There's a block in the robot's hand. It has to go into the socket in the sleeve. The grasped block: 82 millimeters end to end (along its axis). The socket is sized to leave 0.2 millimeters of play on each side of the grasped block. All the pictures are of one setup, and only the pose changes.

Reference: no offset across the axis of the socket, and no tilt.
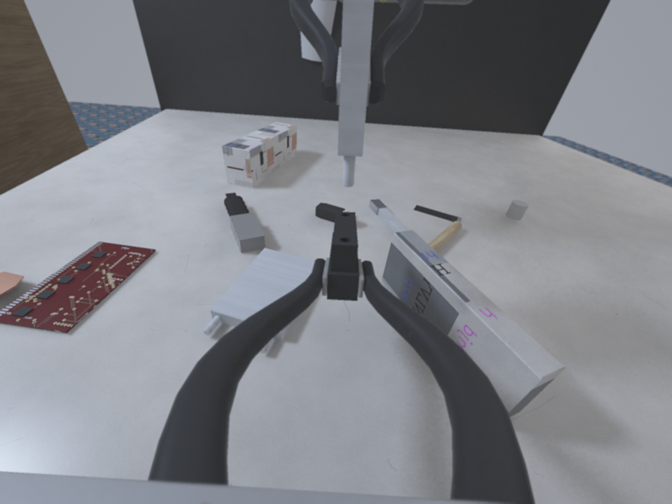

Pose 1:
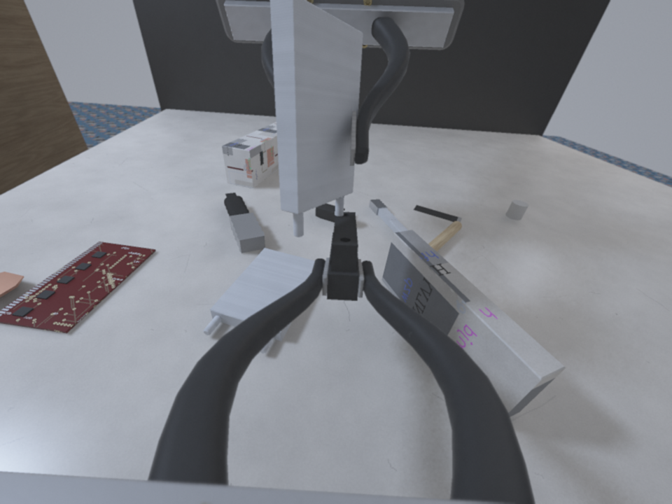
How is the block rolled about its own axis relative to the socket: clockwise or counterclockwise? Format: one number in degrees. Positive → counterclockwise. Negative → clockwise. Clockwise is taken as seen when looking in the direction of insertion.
-30

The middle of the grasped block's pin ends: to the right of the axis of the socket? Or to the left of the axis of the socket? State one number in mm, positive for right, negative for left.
-12.2

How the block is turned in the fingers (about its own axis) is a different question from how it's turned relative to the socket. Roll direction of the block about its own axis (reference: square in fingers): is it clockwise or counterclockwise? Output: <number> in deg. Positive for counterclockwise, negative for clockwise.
-30
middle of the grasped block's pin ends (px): [320, 224]
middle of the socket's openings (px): [345, 225]

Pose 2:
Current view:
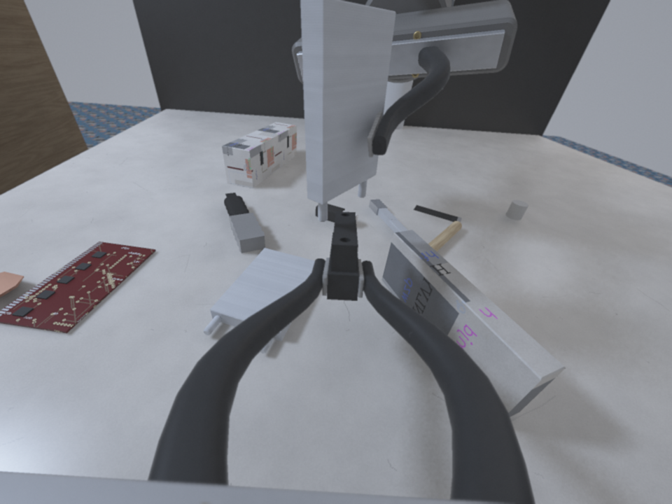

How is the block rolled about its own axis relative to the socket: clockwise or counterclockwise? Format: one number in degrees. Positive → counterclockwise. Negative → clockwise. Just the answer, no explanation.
-35

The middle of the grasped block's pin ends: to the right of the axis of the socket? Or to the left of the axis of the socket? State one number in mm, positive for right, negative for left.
-1.4

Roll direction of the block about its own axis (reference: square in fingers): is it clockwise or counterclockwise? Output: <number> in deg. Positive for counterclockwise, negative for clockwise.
-19
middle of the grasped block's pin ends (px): [343, 207]
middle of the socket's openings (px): [345, 225]

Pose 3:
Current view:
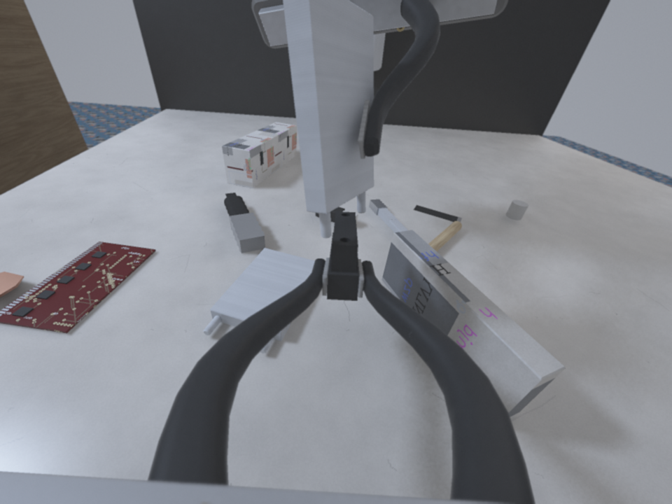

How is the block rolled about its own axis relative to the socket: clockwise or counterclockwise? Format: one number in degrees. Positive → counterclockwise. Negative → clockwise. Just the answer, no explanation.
-28

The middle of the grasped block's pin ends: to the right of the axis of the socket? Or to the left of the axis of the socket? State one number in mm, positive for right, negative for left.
0.2

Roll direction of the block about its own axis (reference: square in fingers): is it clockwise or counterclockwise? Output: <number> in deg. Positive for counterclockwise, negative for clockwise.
-15
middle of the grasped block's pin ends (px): [345, 223]
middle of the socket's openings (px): [345, 225]

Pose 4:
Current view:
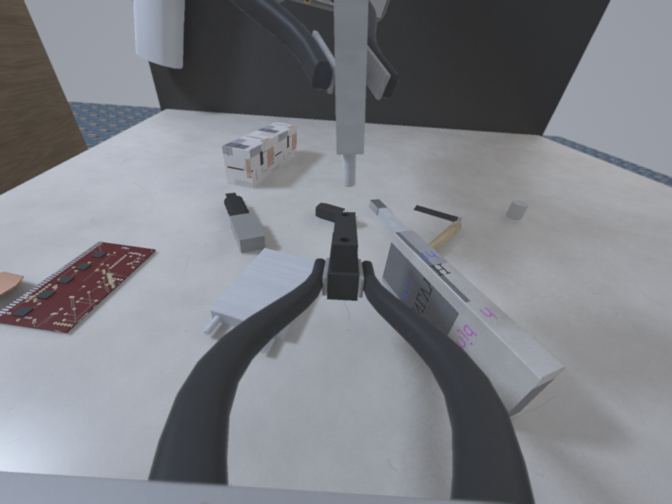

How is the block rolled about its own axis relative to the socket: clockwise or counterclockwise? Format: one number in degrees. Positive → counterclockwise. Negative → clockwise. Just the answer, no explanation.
2

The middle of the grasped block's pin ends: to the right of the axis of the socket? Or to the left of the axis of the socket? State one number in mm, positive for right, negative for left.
-0.2

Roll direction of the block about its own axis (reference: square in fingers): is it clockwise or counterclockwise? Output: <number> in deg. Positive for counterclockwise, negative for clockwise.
-26
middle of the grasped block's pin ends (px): [347, 173]
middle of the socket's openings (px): [345, 225]

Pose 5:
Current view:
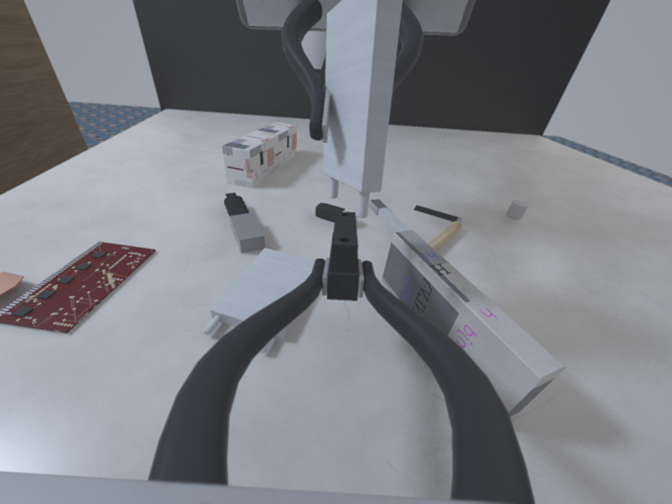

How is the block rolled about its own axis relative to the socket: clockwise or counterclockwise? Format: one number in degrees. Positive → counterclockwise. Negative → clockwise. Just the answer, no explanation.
24

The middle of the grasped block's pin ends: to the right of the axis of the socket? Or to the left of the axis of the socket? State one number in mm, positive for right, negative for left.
0.1

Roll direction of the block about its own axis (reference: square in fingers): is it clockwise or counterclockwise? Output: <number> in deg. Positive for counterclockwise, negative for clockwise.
24
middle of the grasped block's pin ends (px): [346, 206]
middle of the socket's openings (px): [345, 225]

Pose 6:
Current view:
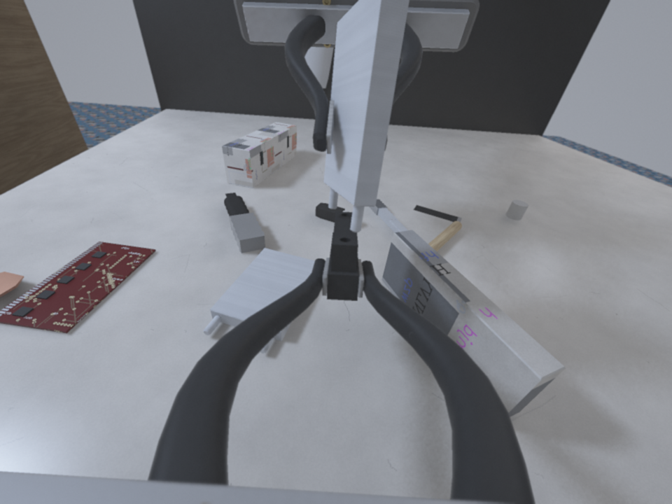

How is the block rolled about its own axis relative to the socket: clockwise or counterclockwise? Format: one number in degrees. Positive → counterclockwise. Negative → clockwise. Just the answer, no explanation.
19

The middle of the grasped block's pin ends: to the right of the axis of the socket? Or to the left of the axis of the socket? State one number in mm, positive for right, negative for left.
-1.5

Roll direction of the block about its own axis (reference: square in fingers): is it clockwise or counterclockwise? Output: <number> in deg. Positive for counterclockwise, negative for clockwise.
19
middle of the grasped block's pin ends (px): [342, 218]
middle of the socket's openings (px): [345, 225]

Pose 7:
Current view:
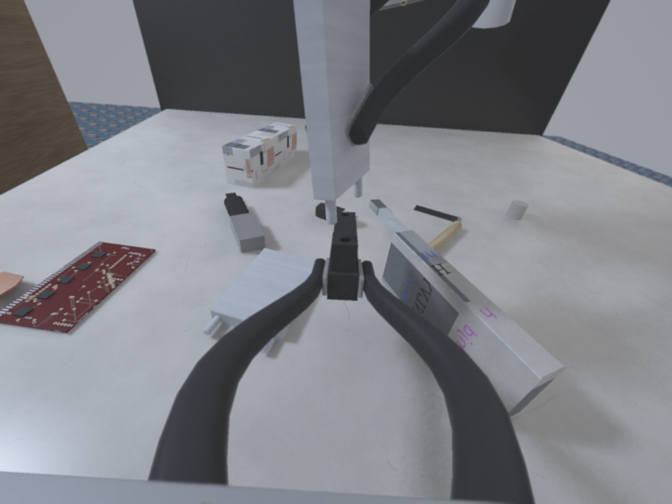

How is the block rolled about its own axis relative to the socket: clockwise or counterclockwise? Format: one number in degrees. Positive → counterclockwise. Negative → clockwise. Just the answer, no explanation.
-21

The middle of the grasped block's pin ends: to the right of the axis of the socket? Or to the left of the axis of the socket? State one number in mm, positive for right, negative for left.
0.0

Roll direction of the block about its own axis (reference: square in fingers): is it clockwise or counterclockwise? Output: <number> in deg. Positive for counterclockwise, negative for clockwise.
14
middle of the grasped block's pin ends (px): [346, 208]
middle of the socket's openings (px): [345, 225]
